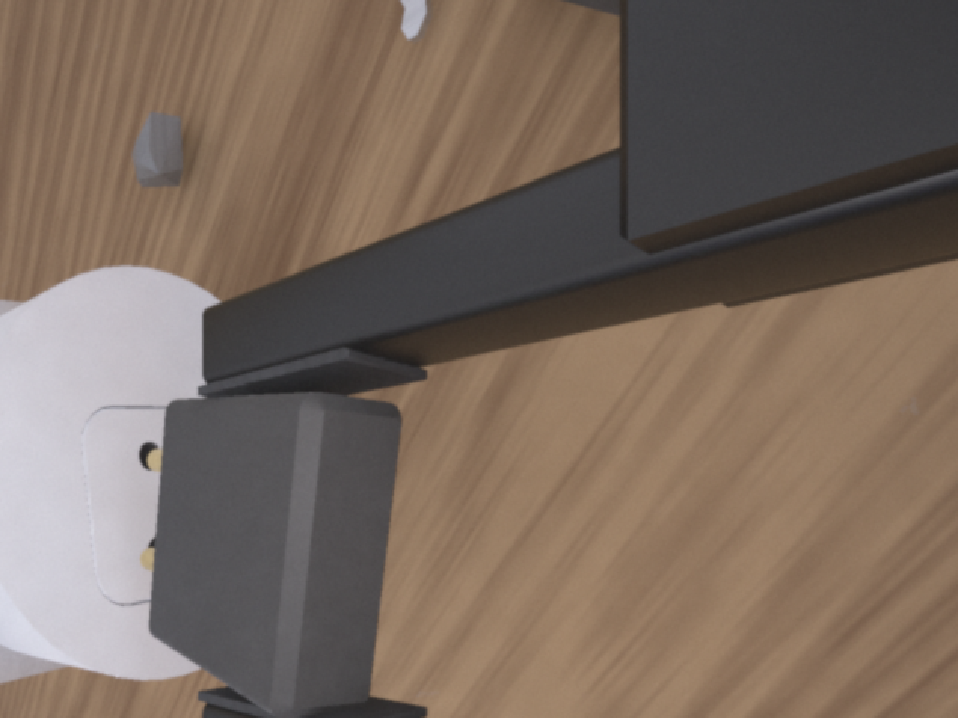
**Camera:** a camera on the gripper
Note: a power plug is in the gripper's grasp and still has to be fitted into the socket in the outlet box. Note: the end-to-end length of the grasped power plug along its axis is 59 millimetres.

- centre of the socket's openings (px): [154, 503]
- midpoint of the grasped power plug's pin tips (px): [153, 509]
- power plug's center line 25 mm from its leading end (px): [214, 526]
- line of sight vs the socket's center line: 37°
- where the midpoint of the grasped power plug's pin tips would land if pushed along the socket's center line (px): [138, 510]
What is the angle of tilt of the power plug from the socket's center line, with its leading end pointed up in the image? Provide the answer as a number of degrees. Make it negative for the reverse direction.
+8
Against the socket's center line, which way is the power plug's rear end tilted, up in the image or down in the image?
down
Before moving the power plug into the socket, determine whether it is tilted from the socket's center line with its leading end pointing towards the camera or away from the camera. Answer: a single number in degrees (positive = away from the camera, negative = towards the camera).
+13
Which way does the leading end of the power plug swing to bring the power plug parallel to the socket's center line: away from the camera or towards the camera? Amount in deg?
towards, 13°
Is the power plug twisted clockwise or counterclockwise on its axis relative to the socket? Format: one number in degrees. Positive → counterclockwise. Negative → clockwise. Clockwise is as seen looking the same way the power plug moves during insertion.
-6
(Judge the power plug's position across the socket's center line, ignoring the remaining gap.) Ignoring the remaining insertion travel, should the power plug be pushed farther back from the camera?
Yes.
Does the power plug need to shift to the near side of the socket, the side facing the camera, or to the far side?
far
